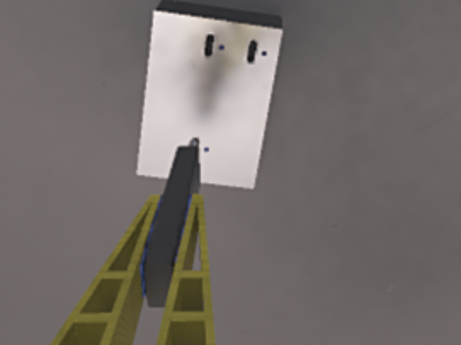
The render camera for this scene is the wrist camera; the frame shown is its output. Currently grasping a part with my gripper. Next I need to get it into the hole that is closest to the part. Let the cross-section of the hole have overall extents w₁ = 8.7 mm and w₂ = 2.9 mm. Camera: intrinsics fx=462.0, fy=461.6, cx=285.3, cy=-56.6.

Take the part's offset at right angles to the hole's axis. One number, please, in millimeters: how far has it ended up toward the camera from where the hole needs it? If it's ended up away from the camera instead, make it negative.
+8.8 mm

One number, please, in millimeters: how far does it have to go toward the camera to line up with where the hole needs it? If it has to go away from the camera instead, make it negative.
-8.8 mm

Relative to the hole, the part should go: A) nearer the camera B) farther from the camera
B

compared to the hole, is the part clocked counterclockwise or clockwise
counterclockwise
